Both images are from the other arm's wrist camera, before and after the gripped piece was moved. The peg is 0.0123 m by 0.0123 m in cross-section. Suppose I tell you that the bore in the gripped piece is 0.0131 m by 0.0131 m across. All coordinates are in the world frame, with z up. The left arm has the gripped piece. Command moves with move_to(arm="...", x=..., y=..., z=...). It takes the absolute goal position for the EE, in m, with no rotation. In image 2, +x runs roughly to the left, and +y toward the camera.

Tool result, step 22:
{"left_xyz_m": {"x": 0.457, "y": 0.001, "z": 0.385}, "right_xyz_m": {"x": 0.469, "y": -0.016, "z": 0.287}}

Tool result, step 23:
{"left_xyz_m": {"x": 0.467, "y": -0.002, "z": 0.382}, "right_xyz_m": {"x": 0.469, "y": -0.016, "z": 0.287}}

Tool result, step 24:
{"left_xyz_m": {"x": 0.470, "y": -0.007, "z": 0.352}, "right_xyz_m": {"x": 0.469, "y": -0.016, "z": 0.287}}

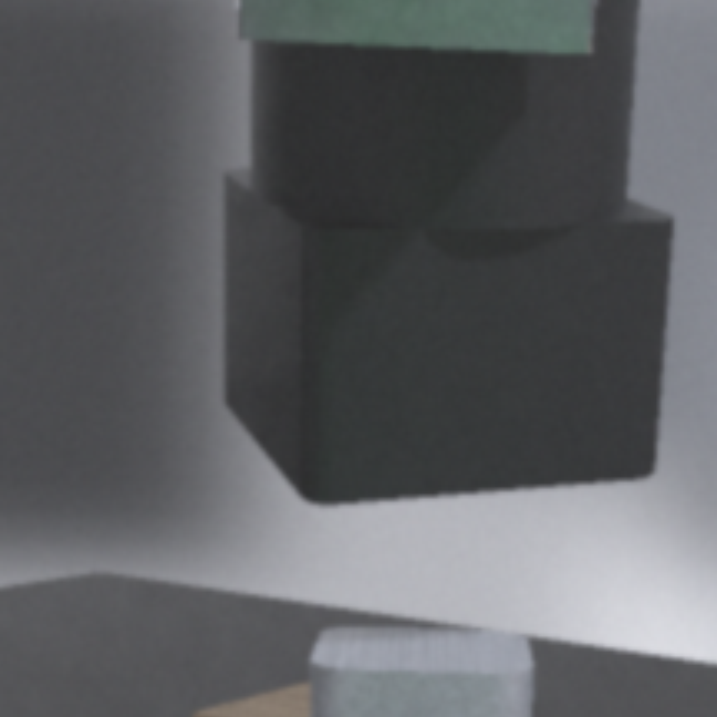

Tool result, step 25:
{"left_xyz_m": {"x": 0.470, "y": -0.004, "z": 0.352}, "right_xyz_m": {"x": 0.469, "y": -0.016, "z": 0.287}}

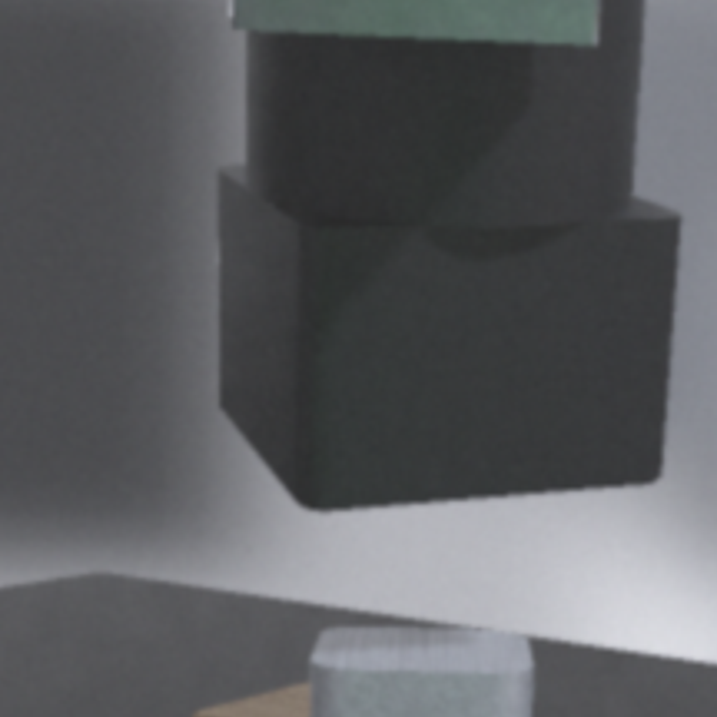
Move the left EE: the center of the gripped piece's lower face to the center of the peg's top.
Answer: move_to(arm="left", x=0.470, y=-0.002, z=0.340)

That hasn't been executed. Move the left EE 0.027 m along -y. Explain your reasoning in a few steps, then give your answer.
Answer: Now at {"x": 0.470, "y": -0.004, "z": 0.352}
Move by {"x": 0.000, "y": -0.027, "z": 0.000}
x: 0.470 + 0.000 = 0.470
y: -0.004 - 0.027 = -0.031
z: 0.352 + 0.000 = 0.352
Answer: move_to(arm="left", x=0.470, y=-0.031, z=0.352)
